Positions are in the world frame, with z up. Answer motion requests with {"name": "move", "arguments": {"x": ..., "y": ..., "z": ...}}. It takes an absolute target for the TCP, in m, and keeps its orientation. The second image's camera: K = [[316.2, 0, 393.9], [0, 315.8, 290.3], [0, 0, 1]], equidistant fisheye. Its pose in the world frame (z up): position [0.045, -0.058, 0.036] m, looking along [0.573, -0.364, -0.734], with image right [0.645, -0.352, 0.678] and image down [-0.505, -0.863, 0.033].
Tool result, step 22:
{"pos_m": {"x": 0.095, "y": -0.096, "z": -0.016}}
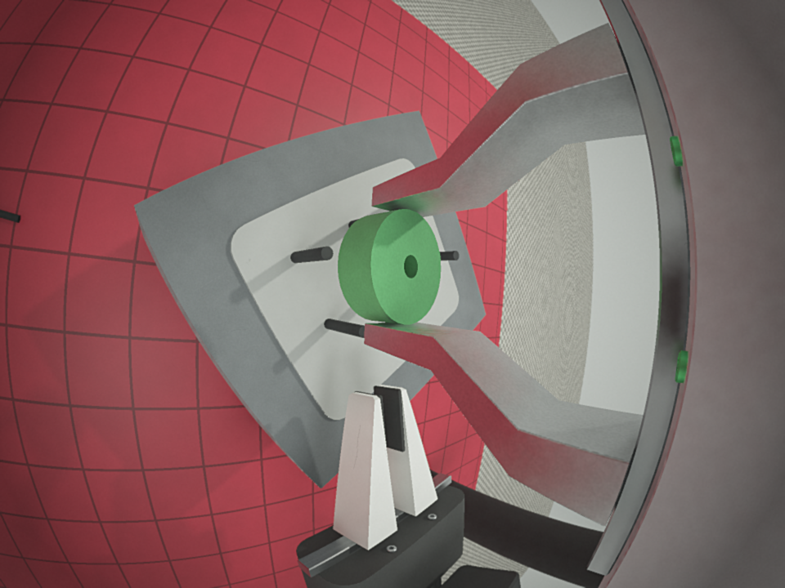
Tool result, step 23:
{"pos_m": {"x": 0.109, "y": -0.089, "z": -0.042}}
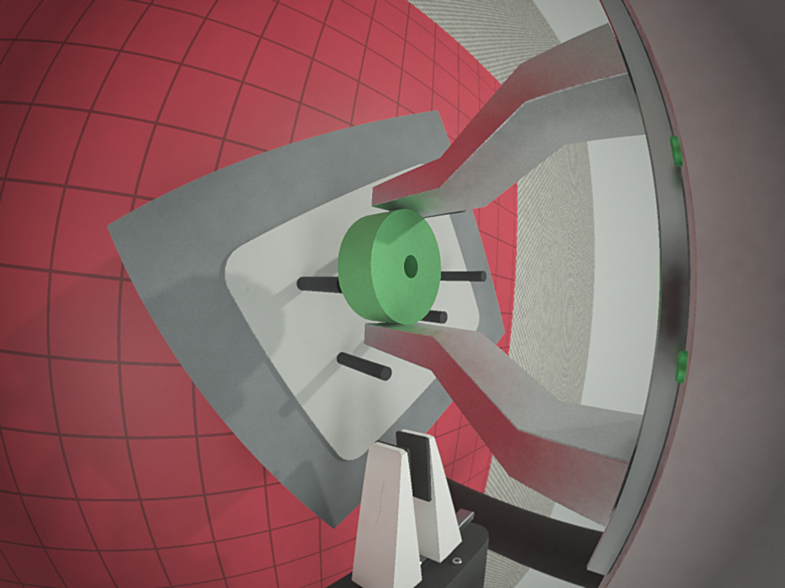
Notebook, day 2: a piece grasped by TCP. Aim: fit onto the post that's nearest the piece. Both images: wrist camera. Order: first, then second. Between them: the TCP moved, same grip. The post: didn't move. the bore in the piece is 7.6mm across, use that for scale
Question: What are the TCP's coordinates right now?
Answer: {"x": 0.109, "y": -0.089, "z": -0.042}

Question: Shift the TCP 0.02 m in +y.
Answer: {"name": "move", "arguments": {"x": 0.109, "y": -0.069, "z": -0.042}}

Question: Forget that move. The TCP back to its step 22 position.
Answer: {"name": "move", "arguments": {"x": 0.095, "y": -0.096, "z": -0.016}}
